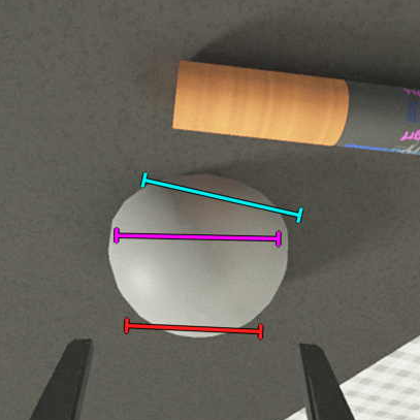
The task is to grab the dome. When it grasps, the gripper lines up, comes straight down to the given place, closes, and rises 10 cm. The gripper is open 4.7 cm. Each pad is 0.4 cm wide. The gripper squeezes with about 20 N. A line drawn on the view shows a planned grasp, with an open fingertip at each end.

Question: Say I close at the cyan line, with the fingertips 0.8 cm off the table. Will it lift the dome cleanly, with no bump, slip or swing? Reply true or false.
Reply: false
